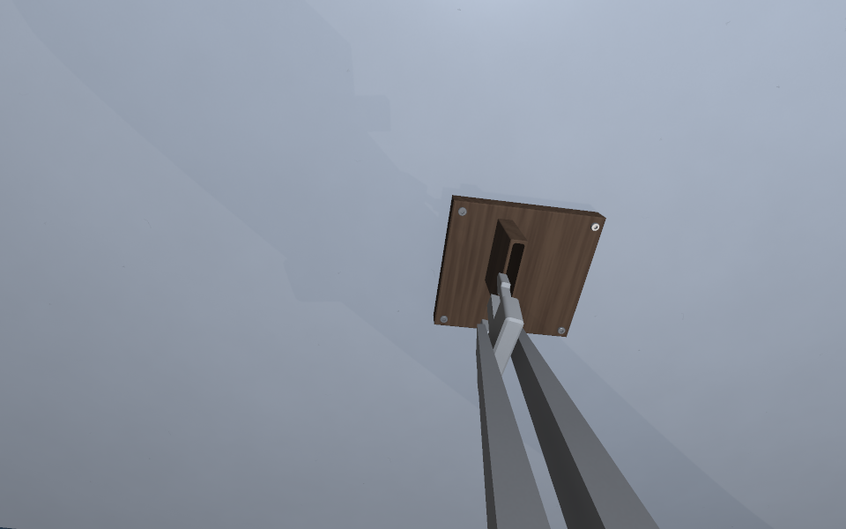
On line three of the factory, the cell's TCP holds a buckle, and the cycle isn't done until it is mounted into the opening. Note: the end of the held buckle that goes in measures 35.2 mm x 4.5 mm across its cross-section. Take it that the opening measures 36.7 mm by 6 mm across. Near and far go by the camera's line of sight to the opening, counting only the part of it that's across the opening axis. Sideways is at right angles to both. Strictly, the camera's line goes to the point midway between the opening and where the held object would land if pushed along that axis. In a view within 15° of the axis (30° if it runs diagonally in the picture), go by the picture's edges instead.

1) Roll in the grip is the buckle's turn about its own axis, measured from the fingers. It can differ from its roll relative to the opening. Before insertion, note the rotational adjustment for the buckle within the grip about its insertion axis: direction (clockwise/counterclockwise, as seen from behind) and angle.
Counterclockwise, 14.7°
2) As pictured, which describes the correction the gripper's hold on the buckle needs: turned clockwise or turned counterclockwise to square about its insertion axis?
It needs to be turned counterclockwise.
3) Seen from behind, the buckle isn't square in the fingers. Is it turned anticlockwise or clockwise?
clockwise
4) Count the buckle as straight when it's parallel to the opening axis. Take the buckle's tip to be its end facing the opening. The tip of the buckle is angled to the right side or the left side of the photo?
It is angled to the right side.
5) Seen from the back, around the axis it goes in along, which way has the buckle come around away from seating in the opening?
Clockwise
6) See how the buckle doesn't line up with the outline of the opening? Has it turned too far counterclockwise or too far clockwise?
clockwise
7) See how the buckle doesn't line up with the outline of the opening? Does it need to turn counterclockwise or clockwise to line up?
counterclockwise
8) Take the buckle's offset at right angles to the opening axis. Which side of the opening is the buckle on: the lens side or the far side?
the far side
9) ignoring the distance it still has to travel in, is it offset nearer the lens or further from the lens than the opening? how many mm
further from the lens, 7.4 mm
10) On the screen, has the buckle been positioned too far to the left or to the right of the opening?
It has been positioned too far to the left.
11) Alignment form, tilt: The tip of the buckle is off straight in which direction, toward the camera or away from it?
The tip is off straight by 3.6° away from the camera.
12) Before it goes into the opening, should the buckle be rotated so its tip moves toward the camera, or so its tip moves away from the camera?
It should be rotated so its tip moves toward the camera.
